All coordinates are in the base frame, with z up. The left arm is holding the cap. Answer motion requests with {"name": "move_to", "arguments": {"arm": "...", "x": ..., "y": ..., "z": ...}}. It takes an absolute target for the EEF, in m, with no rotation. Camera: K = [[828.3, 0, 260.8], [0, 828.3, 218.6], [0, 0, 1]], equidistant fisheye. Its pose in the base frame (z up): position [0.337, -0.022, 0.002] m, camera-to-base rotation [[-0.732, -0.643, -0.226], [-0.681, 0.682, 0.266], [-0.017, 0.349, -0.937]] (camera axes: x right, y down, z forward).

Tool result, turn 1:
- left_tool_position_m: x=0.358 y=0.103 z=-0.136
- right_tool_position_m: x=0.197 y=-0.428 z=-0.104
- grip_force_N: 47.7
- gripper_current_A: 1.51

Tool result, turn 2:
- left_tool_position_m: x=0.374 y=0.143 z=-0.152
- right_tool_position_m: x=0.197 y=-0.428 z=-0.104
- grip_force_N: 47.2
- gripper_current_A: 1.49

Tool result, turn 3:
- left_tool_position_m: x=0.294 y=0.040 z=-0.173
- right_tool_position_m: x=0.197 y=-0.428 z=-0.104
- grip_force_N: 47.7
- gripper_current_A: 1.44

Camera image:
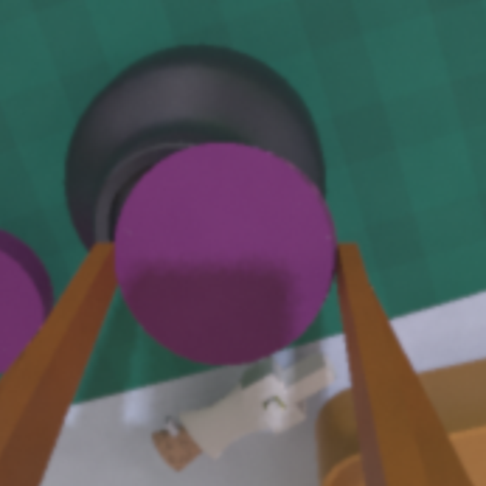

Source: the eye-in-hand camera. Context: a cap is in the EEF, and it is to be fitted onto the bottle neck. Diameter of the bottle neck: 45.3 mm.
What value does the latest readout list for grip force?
47.7 N

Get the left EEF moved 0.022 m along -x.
{"name": "move_to", "arguments": {"arm": "left", "x": 0.272, "y": 0.040, "z": -0.173}}

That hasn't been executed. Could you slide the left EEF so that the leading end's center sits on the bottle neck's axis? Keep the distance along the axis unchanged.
{"name": "move_to", "arguments": {"arm": "left", "x": 0.305, "y": 0.049, "z": -0.173}}
